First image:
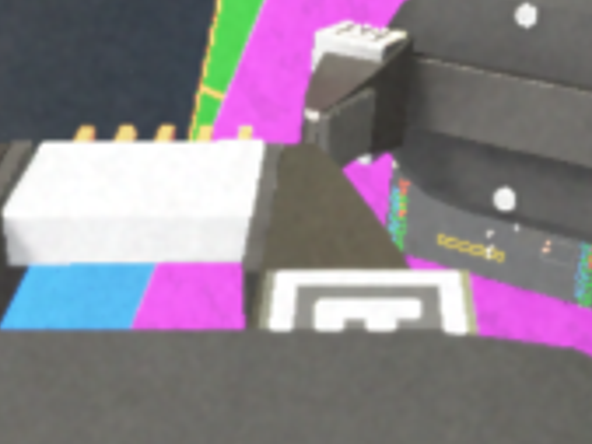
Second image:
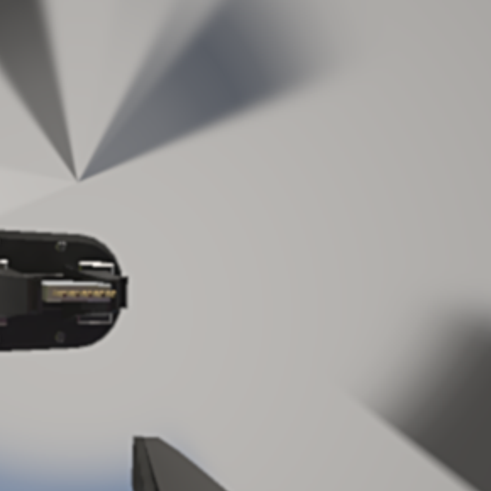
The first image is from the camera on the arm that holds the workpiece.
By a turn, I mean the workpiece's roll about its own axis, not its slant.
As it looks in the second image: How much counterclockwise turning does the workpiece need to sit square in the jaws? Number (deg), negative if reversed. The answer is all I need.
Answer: 0.0

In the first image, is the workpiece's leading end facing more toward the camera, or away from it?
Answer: away
